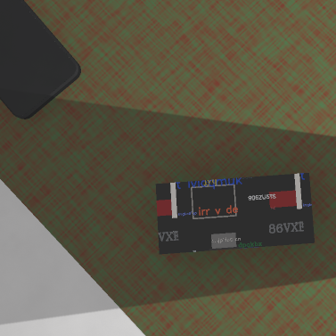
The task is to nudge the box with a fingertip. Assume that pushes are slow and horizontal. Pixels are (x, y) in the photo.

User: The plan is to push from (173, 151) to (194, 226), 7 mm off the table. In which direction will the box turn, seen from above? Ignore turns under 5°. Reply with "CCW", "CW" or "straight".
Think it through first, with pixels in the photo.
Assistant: In the photo, it goes mostly down.
The center of mass is at (236, 213).
The push's line passes left of the center of mass.
Pushing down, left of the center of mass, turns it counterclockwise.
Answer: CCW
